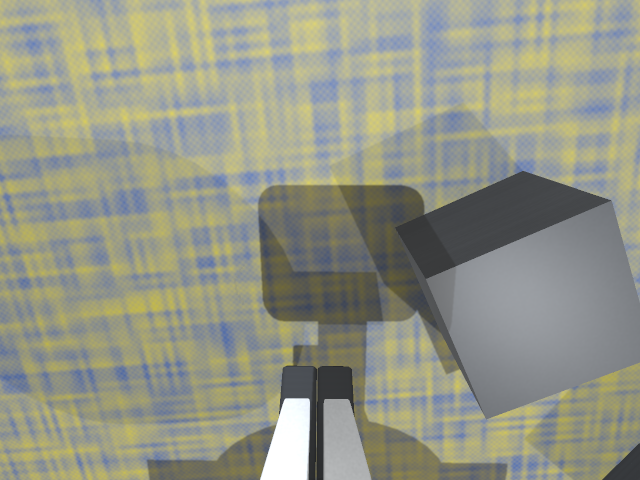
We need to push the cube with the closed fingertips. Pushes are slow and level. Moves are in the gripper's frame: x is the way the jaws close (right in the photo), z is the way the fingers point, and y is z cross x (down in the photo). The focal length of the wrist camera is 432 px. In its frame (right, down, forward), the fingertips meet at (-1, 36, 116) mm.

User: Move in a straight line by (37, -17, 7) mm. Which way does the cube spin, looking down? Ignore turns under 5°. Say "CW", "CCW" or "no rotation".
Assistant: no rotation

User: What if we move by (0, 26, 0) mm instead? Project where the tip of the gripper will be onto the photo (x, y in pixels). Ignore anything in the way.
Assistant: (316, 420)

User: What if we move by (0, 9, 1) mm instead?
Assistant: (317, 389)

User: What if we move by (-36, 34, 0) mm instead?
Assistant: (203, 431)
